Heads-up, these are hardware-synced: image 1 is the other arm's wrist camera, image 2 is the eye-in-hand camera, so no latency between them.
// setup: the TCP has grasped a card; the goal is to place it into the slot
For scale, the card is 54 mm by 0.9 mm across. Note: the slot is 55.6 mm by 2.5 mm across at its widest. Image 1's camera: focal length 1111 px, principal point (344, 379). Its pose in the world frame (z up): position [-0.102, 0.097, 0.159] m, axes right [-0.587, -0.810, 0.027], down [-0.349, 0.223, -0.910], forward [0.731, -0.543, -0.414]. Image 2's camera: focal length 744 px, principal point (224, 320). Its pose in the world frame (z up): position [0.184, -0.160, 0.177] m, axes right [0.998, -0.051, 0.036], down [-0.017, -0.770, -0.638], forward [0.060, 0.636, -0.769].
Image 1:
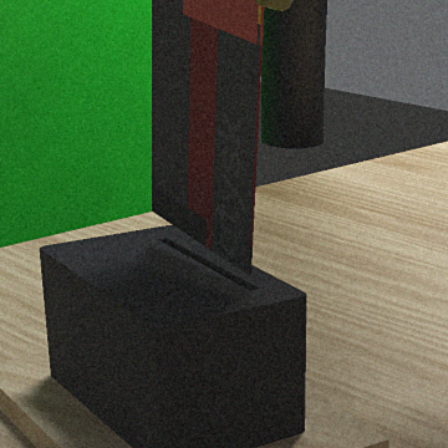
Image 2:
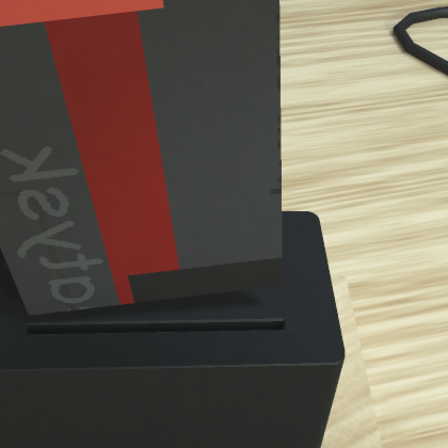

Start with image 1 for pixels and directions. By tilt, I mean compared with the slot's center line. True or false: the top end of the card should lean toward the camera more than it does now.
False
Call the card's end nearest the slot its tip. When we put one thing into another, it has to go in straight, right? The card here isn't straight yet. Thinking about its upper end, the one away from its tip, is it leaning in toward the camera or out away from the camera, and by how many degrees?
In toward the camera, 5 degrees.
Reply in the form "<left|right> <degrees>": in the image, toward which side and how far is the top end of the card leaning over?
right 3
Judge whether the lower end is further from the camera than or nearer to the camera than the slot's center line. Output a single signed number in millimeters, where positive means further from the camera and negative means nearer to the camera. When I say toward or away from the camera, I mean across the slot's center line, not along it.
-0.8
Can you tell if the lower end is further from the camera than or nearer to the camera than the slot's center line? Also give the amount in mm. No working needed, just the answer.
Nearer, 0.8 mm
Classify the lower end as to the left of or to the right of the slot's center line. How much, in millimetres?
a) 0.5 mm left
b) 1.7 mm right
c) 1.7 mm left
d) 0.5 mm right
c
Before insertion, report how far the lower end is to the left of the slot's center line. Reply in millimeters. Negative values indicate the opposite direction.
1.7
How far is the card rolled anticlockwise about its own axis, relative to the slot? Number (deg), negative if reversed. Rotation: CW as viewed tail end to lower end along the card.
3
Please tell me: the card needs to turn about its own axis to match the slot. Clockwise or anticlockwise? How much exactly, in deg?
Clockwise, 3°
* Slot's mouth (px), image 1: (205, 262)
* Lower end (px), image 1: (199, 241)
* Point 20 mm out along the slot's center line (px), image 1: (203, 197)
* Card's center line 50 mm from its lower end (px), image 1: (202, 72)
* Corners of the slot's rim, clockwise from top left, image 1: (158, 239), (165, 238), (258, 288), (250, 290)
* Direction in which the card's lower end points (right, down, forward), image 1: [-0.08, 0.87, 0.49]
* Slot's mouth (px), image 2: (156, 326)
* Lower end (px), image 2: (156, 299)
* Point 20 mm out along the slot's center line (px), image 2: (152, 262)
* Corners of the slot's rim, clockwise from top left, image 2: (27, 324), (282, 319), (283, 328), (26, 333)
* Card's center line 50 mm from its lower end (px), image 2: (112, 94)
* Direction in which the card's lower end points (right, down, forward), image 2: [0.07, 0.63, 0.77]
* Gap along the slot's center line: 6.7 mm
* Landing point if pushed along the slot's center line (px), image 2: (157, 319)
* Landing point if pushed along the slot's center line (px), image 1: (199, 263)
